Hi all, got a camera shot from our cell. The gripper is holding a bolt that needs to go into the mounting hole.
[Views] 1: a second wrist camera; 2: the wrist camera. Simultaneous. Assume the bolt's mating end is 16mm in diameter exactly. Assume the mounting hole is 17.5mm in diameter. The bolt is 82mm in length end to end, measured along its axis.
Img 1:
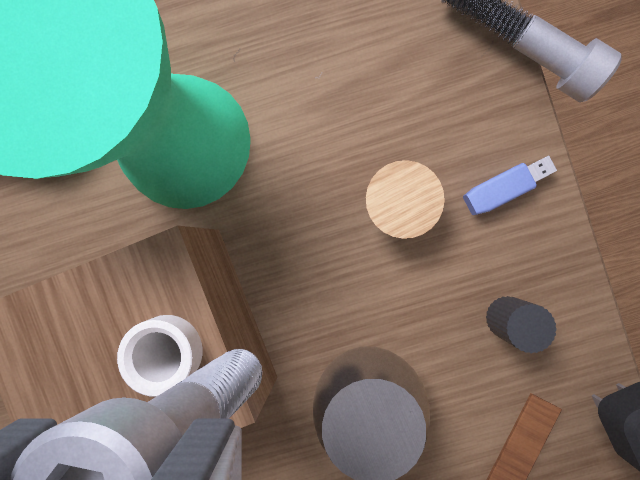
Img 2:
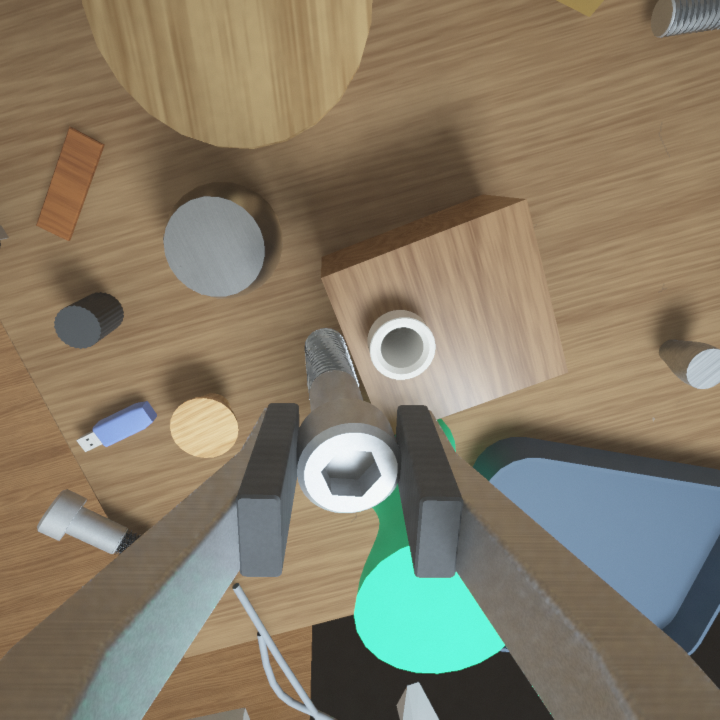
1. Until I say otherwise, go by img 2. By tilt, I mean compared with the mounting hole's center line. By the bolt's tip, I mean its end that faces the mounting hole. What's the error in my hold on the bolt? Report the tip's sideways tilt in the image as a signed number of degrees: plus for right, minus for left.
-4°

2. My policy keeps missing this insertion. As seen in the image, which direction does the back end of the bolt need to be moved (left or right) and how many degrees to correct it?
Left, 4 degrees

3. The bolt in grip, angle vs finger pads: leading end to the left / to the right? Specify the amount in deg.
Left, 6 deg

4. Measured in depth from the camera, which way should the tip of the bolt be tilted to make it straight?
Away from the camera

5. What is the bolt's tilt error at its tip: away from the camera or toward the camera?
The tip is off by 3° toward the camera.

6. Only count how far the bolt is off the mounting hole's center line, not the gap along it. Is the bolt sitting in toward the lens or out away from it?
in

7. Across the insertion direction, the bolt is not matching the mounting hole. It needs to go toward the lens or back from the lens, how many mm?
Back from the lens, 10.5 mm.
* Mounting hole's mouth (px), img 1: [154, 358]
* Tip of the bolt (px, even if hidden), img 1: [240, 372]
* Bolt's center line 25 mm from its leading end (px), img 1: [212, 394]
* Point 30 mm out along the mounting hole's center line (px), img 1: [108, 386]
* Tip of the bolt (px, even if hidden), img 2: [324, 346]
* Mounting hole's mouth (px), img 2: [402, 349]
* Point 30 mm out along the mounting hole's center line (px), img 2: [416, 378]
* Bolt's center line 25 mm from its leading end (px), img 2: [330, 373]
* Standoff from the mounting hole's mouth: 5.3 mm
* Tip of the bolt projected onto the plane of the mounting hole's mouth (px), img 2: [324, 342]
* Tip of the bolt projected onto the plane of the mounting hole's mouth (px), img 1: [243, 367]
